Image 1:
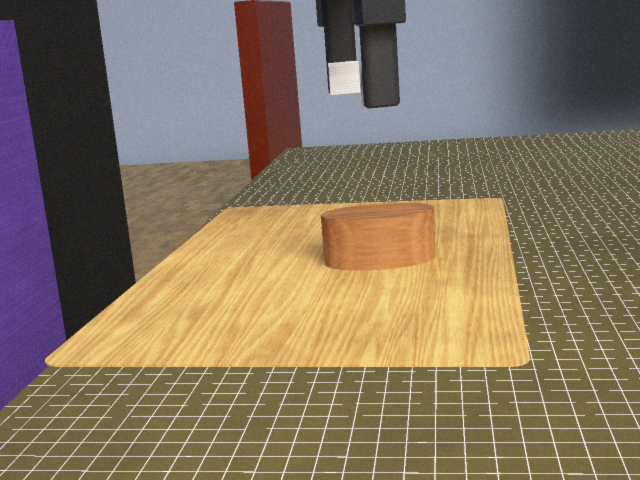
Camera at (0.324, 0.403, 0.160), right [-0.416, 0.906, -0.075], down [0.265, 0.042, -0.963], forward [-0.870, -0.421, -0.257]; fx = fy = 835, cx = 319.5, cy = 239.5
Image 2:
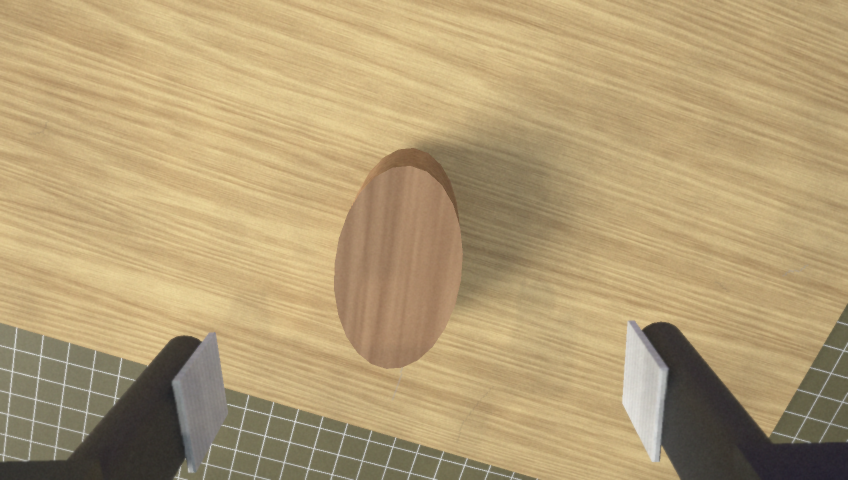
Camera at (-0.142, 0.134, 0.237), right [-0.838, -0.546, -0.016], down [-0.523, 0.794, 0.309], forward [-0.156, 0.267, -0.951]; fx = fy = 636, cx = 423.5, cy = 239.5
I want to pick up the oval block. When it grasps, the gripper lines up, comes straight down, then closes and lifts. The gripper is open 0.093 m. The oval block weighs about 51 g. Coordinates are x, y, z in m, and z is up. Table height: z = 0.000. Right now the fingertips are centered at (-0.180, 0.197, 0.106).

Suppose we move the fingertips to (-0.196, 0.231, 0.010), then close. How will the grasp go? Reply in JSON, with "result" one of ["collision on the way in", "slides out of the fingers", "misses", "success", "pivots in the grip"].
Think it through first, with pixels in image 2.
Open fingertips: (295, 332) and (531, 325)
Their height above the table: 0.010 m
Way in: clear.
The fingers overlap it by 0.024 m from their tips.
Width at the pads: 0.033 m
Once gripped, the pads press on it about 25° from head-on.
Weight: about 51 g
Center of mass: (400, 256), 0.031 m horizontally from the middle of where it's gripped
The pads can hold that.
Answer: {"result": "success"}

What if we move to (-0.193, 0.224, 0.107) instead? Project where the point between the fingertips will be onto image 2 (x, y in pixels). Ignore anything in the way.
(405, 478)

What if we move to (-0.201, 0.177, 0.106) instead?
(546, 349)
